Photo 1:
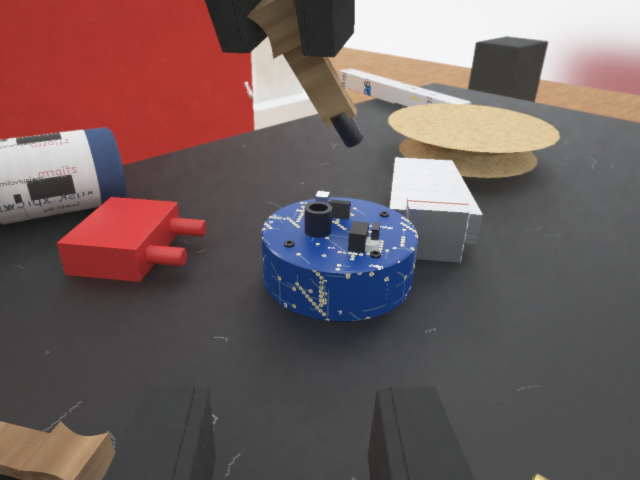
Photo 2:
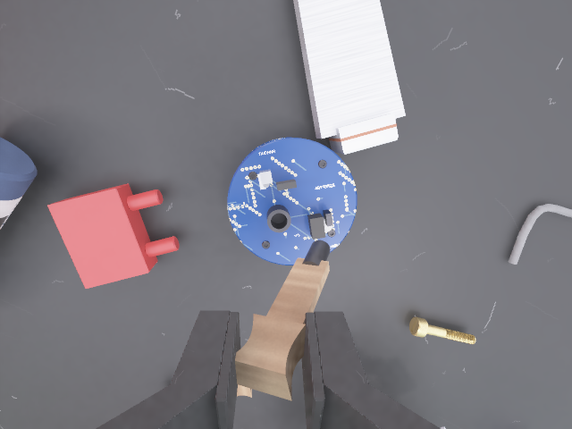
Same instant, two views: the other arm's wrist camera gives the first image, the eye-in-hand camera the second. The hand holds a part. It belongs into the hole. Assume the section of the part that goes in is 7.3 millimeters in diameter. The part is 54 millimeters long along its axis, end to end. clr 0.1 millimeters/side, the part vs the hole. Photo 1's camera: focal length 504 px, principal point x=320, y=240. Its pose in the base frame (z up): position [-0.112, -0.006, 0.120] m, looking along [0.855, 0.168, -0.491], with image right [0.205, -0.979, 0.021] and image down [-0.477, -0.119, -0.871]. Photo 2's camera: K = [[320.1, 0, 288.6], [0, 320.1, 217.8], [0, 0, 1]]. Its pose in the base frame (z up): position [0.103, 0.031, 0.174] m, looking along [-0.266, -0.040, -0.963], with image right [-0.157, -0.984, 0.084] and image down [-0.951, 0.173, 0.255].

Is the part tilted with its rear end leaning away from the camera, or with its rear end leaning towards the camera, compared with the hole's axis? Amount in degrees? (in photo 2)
away, 9.7°
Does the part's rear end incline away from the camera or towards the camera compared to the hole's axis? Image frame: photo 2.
away
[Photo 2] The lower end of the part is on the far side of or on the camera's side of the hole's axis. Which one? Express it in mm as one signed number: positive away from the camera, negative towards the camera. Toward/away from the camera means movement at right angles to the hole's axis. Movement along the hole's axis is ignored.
7
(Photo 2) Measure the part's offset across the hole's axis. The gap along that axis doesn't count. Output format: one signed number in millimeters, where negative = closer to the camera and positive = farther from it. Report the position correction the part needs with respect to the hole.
-7
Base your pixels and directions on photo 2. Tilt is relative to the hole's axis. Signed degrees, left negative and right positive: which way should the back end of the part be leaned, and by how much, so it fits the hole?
+30.5°
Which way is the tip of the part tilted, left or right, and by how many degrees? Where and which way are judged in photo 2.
Right, 30.5 degrees
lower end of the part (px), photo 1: x=354, y=141
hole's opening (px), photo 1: x=318, y=207
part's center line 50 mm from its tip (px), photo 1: x=279, y=9
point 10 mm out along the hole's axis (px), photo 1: x=318, y=184
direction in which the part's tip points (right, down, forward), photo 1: [0.49, 0.68, 0.54]
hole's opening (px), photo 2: x=279, y=221
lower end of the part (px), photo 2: x=321, y=247
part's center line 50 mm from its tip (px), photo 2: x=266, y=365
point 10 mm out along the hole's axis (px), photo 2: x=280, y=227
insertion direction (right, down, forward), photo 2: [-0.08, -0.26, 0.96]
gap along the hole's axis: 30 mm
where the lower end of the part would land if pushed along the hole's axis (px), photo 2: x=309, y=225
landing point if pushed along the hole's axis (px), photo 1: x=350, y=216
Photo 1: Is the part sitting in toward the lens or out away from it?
in
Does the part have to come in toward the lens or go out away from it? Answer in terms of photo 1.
out
